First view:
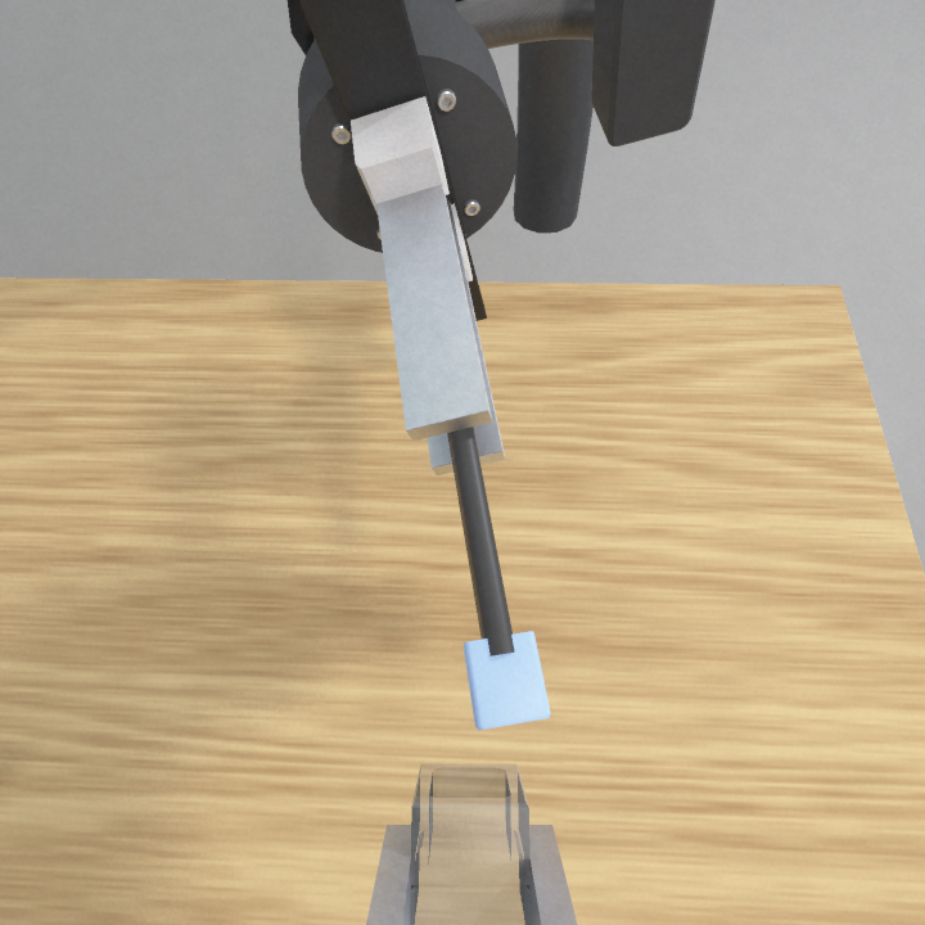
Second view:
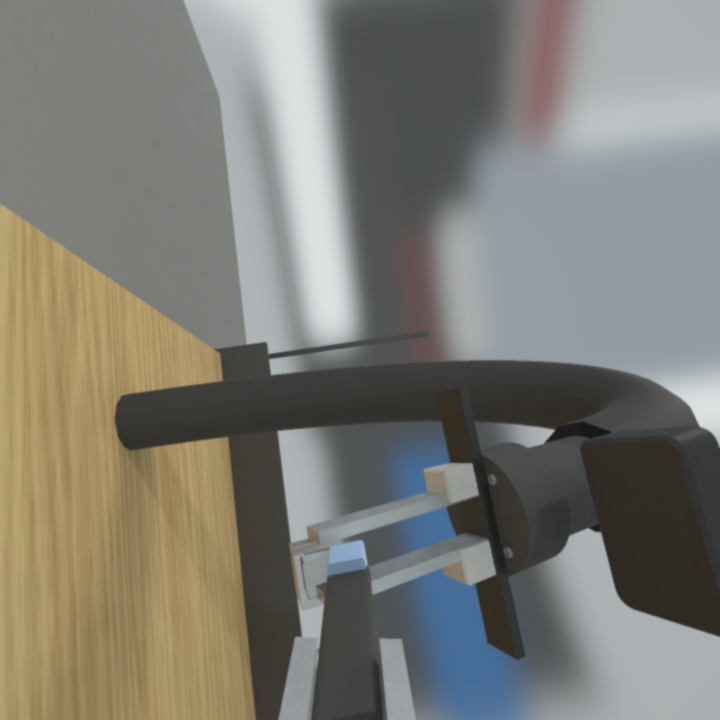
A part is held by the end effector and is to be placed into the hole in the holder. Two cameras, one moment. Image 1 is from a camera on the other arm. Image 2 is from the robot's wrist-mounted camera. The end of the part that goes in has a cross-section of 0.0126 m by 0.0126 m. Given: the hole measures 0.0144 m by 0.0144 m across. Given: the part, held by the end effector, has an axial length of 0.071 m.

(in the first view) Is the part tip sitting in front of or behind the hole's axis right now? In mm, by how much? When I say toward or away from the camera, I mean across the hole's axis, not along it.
In front, 8 mm
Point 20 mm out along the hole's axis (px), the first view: (469, 669)
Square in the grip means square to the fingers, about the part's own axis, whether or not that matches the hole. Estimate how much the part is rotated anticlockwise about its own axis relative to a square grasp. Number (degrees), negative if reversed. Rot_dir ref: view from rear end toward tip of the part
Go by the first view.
+12
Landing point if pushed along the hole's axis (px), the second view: (342, 551)
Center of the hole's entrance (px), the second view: (323, 576)
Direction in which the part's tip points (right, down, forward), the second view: [-0.02, -0.01, 1.00]
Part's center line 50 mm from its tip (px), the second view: (347, 655)
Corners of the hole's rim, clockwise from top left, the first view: (433, 767), (505, 767), (511, 798), (428, 798)
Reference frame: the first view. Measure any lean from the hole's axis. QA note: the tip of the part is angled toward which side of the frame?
Right
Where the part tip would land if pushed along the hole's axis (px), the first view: (513, 801)
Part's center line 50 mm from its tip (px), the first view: (466, 467)
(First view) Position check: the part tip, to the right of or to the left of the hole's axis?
Right
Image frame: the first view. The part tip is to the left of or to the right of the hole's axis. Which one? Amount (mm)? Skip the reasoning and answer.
Right, 8 mm
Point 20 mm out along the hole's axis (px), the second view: (333, 594)
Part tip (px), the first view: (511, 723)
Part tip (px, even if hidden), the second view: (349, 559)
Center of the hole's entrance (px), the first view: (469, 781)
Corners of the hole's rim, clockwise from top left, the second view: (302, 562), (338, 552), (344, 591), (308, 601)
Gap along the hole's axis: 12 mm
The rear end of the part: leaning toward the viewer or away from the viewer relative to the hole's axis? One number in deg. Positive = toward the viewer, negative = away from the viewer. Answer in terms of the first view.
-14
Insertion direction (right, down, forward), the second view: [-0.24, 0.19, 0.95]
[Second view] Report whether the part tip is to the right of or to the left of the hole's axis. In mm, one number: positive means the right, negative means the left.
+7
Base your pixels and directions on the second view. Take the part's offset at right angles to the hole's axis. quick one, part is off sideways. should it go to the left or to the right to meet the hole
to the left
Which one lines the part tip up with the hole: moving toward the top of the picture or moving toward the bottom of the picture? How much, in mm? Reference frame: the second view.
Down, 9 mm
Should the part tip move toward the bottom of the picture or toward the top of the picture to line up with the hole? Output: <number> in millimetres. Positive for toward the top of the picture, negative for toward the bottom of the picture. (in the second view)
-9
